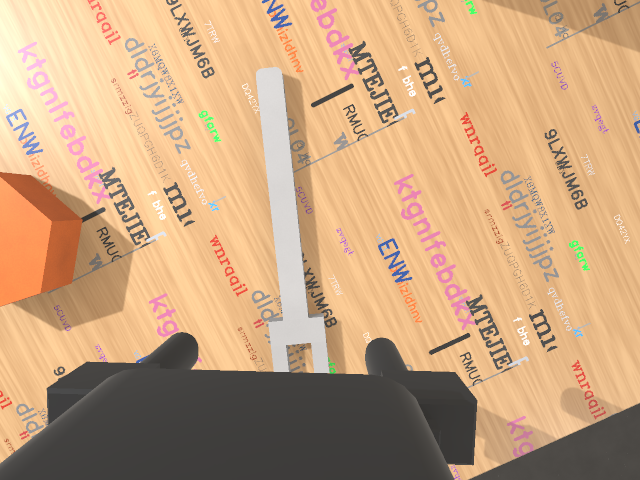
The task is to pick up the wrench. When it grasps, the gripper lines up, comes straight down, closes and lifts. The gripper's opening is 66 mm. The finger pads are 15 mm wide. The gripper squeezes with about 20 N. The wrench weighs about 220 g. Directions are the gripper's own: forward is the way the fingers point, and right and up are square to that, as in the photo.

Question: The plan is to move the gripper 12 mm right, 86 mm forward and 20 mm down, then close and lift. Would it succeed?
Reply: No.

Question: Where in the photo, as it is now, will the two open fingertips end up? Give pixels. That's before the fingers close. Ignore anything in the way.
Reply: (261, 335) and (370, 337)

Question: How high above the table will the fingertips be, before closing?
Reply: 8 mm

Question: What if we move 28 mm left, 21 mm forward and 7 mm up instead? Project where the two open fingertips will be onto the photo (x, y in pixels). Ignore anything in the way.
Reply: (149, 317) and (297, 321)

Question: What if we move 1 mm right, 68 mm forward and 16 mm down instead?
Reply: (235, 337) and (353, 340)

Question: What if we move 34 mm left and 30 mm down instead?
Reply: (115, 420) and (279, 425)
